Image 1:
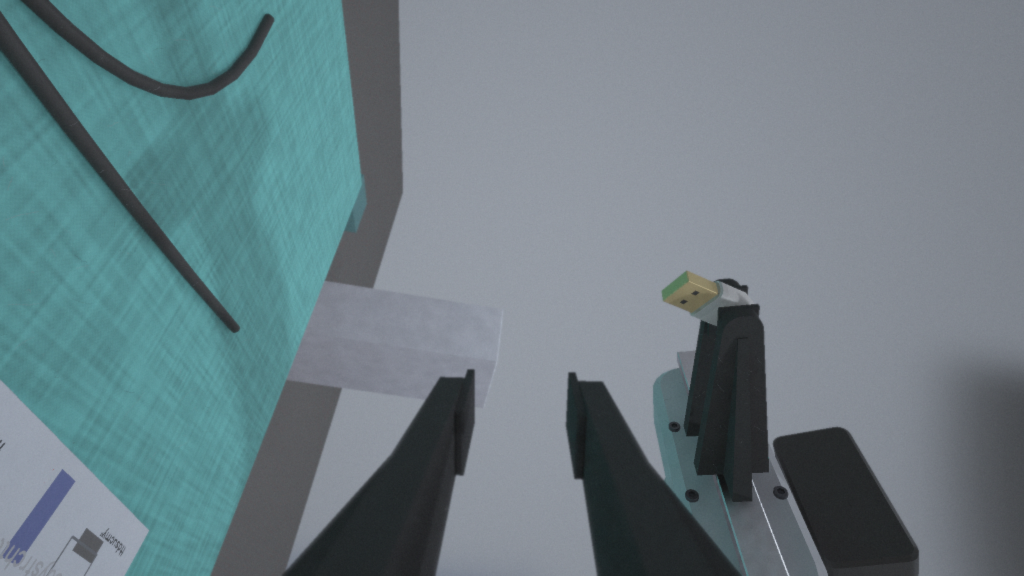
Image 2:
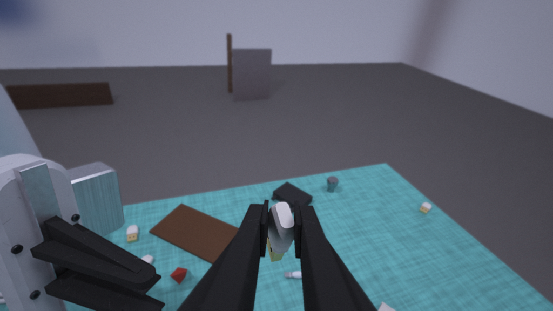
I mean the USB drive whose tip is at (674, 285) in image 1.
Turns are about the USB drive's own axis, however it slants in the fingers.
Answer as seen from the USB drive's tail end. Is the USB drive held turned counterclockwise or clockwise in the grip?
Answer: Counterclockwise

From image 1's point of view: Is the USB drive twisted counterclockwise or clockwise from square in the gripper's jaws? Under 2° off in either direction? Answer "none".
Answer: Clockwise

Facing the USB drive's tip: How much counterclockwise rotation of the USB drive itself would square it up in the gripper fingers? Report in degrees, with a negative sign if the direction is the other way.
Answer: 17

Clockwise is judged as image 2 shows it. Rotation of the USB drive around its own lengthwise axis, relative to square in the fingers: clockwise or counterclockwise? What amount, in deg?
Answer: Counterclockwise, 17°
